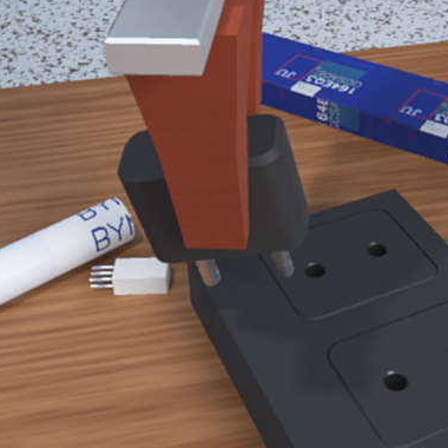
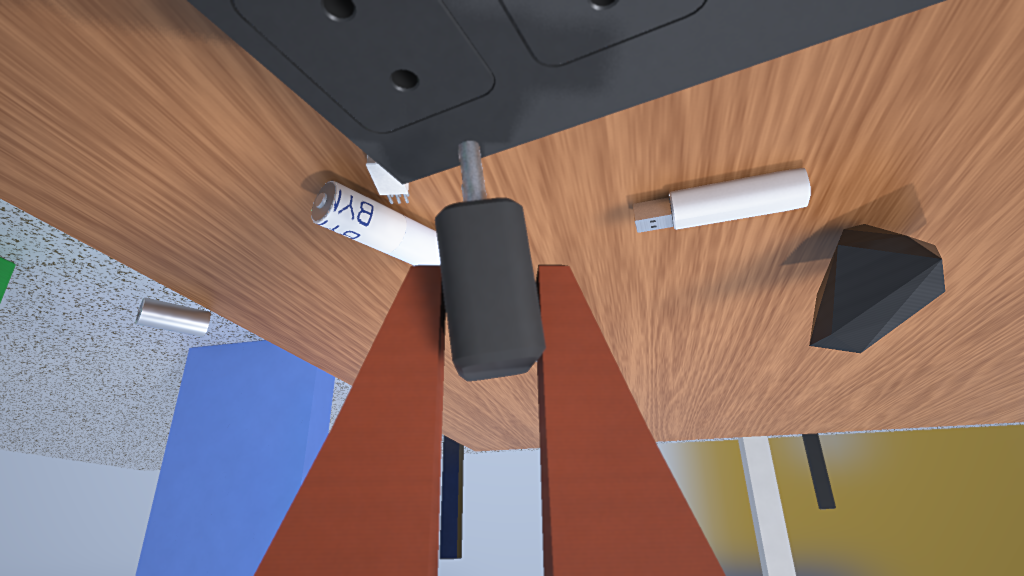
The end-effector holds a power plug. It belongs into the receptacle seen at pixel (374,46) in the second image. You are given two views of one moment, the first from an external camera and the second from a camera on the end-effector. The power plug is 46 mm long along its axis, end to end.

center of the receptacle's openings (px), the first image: (346, 259)
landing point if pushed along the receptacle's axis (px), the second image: (469, 134)
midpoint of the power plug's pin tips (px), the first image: (249, 276)

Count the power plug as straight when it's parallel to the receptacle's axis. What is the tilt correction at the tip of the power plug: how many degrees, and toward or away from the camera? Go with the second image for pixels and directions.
10° away from the camera

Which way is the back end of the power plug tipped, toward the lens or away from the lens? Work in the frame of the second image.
Away from the lens
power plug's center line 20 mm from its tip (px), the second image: (481, 250)
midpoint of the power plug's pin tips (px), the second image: (469, 165)
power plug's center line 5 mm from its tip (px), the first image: (244, 263)
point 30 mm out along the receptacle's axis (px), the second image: (358, 178)
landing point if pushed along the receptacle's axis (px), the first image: (250, 301)
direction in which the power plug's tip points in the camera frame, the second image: [-0.15, -0.96, 0.23]

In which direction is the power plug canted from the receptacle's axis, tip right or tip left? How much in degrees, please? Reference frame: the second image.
left, 10 deg

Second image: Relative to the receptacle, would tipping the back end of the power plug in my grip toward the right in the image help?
No

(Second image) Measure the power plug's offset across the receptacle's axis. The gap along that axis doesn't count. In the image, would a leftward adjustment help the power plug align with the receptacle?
Yes

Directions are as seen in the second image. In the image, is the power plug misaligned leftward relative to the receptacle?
No

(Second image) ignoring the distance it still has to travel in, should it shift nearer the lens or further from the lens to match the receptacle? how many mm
nearer the lens, 21.7 mm

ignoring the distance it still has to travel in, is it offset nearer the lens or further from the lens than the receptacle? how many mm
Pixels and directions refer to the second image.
further from the lens, 21.7 mm

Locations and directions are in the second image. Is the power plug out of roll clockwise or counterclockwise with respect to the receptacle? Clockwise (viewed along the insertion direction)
clockwise
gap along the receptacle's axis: 8.5 mm
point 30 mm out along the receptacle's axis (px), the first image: (348, 169)

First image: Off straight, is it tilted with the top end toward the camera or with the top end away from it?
Top toward

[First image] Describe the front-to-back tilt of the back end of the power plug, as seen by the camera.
Leaning toward the camera
